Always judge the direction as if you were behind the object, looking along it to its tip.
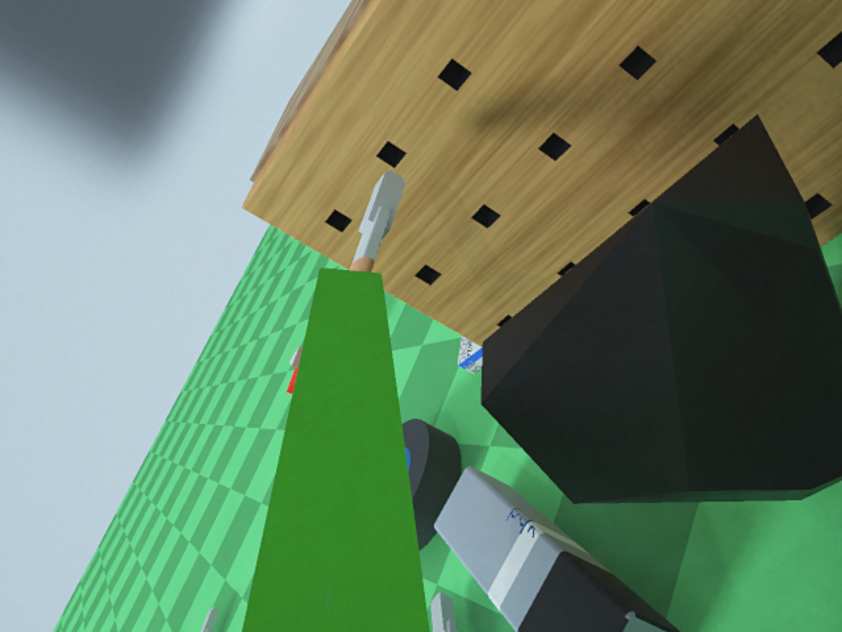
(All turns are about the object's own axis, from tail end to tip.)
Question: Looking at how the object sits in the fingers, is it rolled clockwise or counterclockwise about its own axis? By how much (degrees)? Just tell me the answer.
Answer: clockwise, 20°
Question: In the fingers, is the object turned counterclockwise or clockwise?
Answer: clockwise
